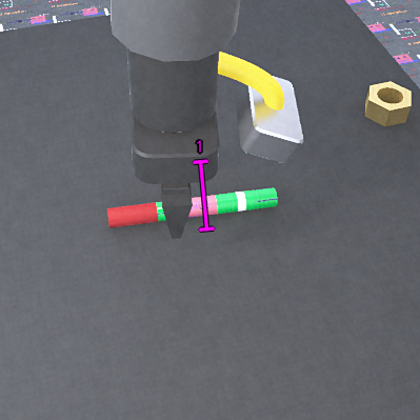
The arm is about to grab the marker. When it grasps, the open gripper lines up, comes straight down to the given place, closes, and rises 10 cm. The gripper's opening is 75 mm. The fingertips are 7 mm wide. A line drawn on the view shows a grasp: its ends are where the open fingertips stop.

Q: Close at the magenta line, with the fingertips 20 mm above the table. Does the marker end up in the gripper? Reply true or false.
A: false
